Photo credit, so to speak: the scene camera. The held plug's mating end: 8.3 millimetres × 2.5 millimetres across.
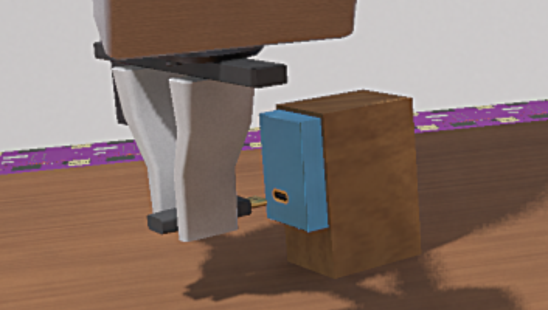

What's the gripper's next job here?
It's lined up and straight, so guide it straight in.
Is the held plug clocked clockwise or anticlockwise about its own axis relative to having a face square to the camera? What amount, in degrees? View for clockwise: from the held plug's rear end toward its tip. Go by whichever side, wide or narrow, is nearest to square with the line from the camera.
Hard to tell from this view: somewhere between 38° clockwise and 7° clockwise. I'd look again from closer, or from another side.
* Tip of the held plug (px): (261, 200)
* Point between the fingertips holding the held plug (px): (196, 229)
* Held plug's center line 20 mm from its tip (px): (209, 212)
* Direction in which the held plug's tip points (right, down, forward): [0.76, -0.16, 0.63]
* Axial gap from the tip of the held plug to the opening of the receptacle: 8 mm
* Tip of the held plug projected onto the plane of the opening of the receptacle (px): (280, 196)
